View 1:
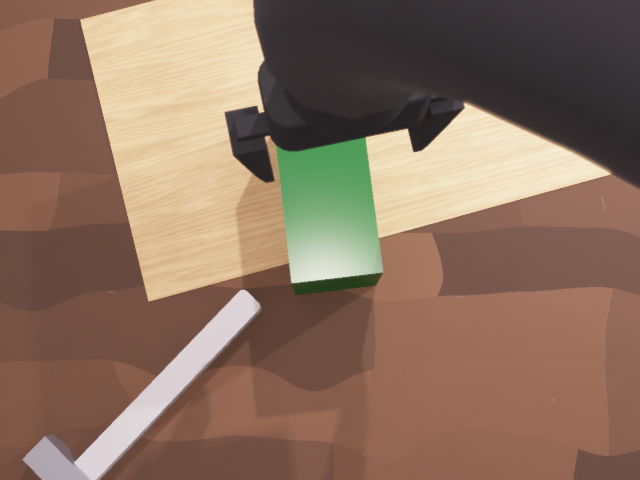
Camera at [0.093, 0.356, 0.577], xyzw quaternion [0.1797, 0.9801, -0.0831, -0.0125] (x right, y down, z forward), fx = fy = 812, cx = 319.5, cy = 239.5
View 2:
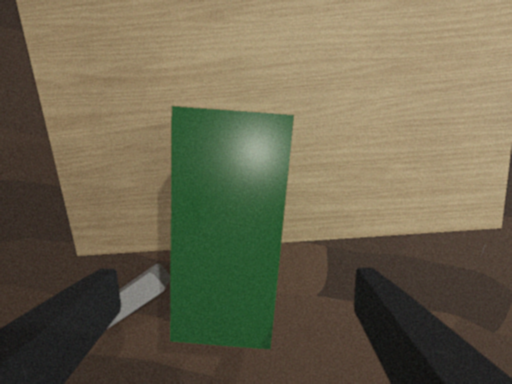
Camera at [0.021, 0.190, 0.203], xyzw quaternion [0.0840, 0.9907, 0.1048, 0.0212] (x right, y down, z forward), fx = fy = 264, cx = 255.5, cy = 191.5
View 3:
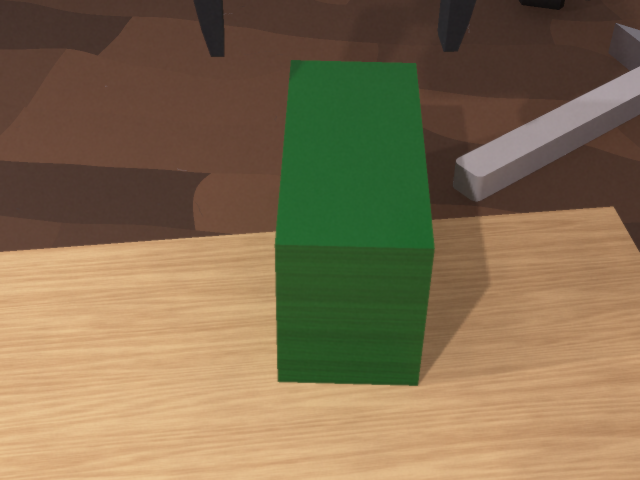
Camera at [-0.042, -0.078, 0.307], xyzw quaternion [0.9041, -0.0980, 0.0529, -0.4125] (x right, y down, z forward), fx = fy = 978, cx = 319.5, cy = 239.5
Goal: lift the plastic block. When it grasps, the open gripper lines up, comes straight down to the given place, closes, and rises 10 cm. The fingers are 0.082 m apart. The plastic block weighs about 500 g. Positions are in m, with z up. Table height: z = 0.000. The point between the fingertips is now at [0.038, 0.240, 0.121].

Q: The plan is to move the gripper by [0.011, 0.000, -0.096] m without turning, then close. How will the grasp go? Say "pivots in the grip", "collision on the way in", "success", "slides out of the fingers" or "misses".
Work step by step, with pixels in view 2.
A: Open fingertips: [176, 213] and [291, 212]
Their height above the table: 0.024 m
Way in: clear.
The fingers overlap it by 0.051 m from their tips.
Width at the pads: 0.059 m
Once gripped, the pads press on it about 5° from head-on.
Weight: about 500 g
Center of mass: [233, 217], 0.002 m horizontally from the middle of where it's gripped
The pads can hold that.
Answer: success

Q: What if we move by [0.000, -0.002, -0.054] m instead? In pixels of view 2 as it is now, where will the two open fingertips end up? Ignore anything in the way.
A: [170, 229] and [320, 227]
